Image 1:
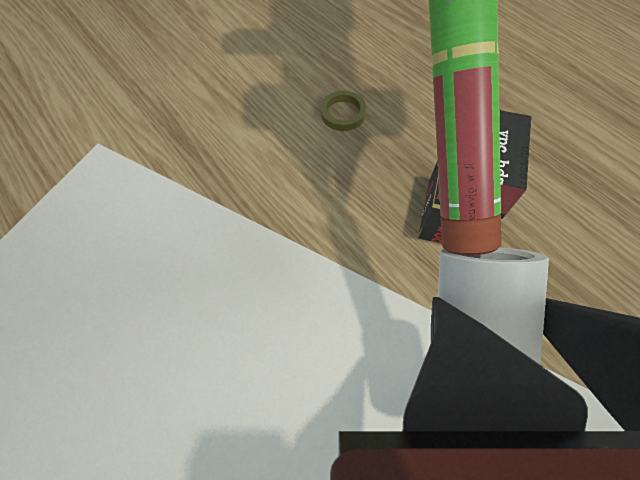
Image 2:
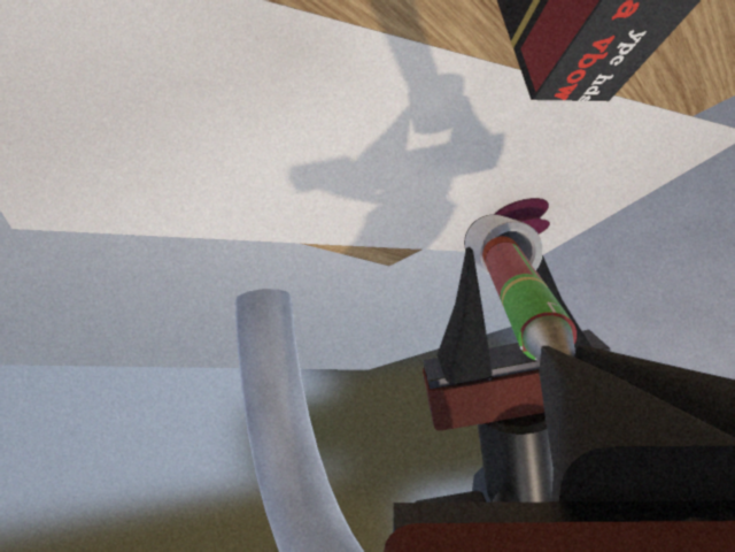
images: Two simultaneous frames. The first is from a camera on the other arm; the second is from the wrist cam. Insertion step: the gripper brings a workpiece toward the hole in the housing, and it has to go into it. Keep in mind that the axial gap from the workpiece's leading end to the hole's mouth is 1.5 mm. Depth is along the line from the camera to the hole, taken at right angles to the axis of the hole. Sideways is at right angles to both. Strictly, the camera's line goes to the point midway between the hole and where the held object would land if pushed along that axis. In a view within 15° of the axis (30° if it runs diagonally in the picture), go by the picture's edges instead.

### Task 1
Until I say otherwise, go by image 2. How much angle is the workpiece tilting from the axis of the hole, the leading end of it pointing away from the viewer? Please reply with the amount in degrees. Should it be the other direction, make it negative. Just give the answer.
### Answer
+1
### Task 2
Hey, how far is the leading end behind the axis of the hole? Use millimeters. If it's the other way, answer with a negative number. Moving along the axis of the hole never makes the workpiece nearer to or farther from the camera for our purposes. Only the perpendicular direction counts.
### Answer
-5.4
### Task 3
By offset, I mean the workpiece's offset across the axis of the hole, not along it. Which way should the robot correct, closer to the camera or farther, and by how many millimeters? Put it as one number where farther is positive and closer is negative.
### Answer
+5.4 mm
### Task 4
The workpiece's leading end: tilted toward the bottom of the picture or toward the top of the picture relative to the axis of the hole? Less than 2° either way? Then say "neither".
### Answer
up
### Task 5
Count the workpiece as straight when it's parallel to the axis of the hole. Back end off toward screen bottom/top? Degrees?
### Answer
Toward screen bottom, 10°
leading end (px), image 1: (471, 247)
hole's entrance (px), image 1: (491, 253)
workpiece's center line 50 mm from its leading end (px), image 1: (465, 80)
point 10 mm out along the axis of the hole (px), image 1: (493, 221)
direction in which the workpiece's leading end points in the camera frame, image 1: [0.13, 0.96, 0.24]
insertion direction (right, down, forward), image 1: [0.00, 0.99, 0.13]
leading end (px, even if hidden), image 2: (500, 253)
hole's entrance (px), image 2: (511, 252)
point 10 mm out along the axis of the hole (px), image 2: (518, 256)
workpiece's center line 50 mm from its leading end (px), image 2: (522, 293)
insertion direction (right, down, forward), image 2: [0.00, -0.22, 0.97]
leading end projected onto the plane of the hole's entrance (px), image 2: (499, 252)
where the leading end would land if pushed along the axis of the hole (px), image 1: (470, 252)
